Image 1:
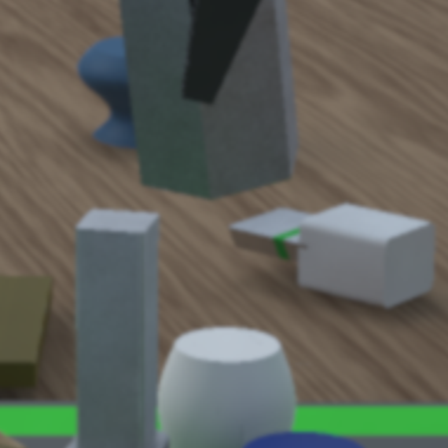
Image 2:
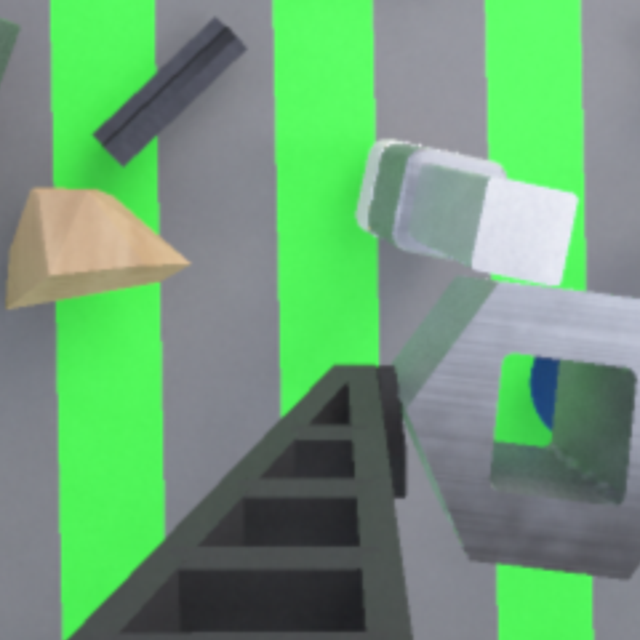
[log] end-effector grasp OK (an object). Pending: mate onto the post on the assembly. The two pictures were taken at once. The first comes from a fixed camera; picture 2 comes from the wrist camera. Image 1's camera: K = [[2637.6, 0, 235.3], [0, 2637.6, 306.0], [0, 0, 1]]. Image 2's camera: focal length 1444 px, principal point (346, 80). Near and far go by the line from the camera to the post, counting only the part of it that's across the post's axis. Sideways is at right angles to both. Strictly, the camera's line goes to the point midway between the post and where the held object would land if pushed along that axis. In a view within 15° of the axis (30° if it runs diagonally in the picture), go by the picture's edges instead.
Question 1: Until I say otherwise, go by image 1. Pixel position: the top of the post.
(117, 220)
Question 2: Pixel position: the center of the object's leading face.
(221, 165)
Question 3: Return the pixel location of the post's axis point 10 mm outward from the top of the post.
(117, 166)
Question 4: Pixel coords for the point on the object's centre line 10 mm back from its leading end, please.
(215, 113)
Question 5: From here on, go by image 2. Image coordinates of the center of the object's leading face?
(504, 388)
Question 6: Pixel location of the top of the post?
(524, 231)
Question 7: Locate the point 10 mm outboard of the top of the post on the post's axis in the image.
(546, 239)
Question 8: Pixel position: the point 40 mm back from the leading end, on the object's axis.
(557, 425)
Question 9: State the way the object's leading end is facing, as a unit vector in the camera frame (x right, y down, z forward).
[-0.02, 0.12, 0.99]
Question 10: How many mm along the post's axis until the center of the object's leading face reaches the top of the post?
12.1 mm
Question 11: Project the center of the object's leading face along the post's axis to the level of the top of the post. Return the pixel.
(480, 369)
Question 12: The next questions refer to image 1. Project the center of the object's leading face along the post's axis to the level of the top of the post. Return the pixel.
(220, 231)
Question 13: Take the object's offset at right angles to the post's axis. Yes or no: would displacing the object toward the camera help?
No
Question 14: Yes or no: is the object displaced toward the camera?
Yes
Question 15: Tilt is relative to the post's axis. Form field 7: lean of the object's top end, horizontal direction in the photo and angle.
Left, 7°
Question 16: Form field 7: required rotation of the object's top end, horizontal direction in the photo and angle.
Right, 7°
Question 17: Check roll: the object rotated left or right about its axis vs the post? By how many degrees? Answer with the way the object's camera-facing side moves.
right, 4 degrees
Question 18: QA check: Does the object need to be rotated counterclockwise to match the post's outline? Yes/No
No
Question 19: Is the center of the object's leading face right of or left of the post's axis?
right
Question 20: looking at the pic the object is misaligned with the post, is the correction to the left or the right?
to the left
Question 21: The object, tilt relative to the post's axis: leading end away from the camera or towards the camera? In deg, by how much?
away, 8 degrees
